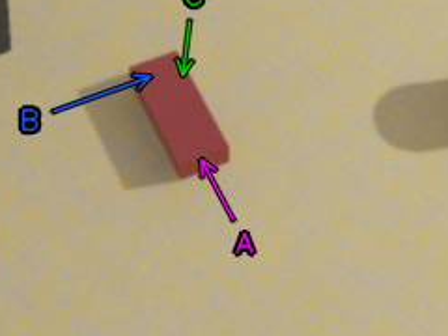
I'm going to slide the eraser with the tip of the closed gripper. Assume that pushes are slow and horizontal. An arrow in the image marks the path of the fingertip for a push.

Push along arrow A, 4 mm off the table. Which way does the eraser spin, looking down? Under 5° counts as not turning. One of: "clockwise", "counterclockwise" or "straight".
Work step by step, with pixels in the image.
The push goes from (233, 219) to (201, 160).
In the image, it goes mostly up.
The center of mass is at (178, 113).
The push's line passes through the center of mass.
Pushing up, through the center of mass, slides it with almost no turn.
Answer: straight
